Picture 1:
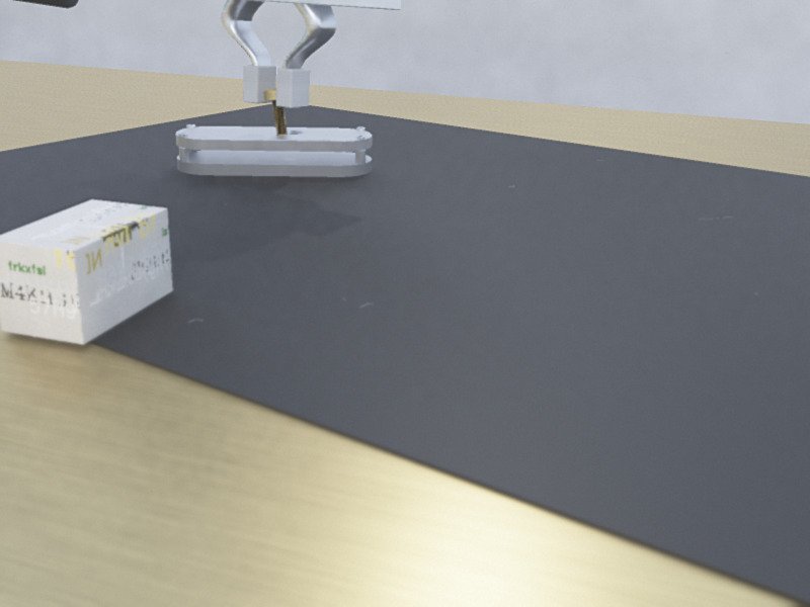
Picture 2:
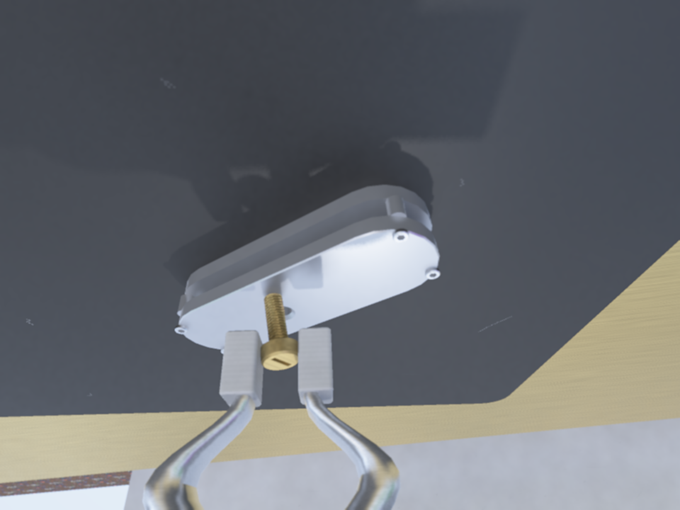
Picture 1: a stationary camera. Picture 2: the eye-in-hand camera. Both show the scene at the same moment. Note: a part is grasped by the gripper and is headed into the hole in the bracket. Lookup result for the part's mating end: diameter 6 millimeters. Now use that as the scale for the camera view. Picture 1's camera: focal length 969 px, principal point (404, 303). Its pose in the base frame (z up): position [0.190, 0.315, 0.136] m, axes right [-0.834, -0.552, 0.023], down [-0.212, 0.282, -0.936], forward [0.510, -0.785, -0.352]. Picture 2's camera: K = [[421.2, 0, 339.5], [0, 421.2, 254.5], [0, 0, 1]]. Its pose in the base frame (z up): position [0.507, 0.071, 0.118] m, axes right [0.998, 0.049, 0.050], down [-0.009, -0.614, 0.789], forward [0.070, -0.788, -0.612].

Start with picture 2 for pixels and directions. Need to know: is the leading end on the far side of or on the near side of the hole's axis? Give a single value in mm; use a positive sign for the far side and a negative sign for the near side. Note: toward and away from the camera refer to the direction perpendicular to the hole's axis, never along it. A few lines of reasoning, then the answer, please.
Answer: Picture 2: leading end at (273, 298), hole at (280, 313)
Picture 1: leading end at (282, 134), hole at (293, 132)
Let g be the gap along the axis, d the offset away from picture 2's camera, and s the offset to the right in picture 2
s ≈ -2.7 mm
In picture 2 it looks -4.8 mm out along the axis: 0.87 g + 0.5 d + 0.01 s = -4.8
In picture 1 it looks -5.6 mm across the axis (right is positive): 0.71 d - 0.71 s = -5.6
Solving: g = 0.6 mm, d = -10.6 mm
Answer: -10.6
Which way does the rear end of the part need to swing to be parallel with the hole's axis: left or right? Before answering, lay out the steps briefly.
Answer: Leading end at (273, 298)
20 mm back along its center line: (280, 355)
If it were straight, that would be at (269, 357)
The difference has a component of 10.8 px right
At about 3.52 px/mm, that's 10.8 / 3.52 = 3.1 mm
Its rear end leans asin(3.1 / 20) = 9° that way, so its leading end points left
Answer: left
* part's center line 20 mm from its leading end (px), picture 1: (275, 93)
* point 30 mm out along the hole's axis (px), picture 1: (292, 70)
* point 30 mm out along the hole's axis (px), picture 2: (277, 402)
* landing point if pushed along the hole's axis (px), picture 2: (273, 296)
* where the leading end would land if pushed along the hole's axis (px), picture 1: (282, 136)
